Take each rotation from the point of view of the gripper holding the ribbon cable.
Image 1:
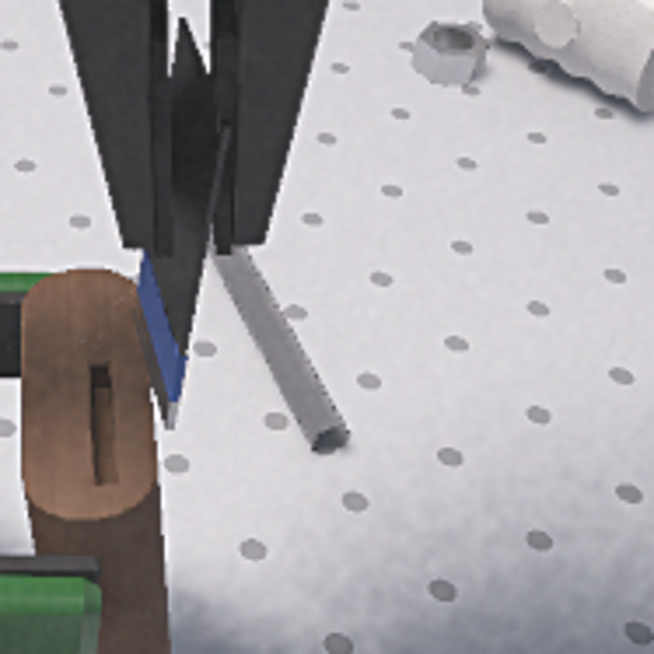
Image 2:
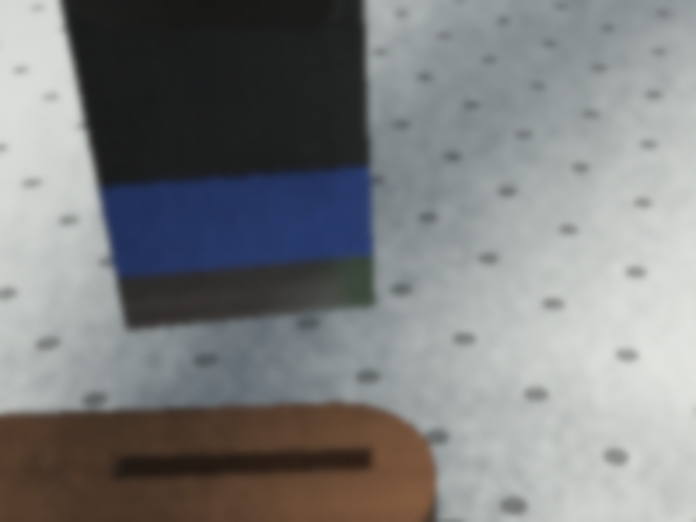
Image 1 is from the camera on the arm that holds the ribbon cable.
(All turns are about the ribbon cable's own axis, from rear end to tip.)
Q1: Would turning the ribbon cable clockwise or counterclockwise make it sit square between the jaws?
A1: Clockwise
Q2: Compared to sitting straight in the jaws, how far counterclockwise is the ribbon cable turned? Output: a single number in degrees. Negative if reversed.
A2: 11
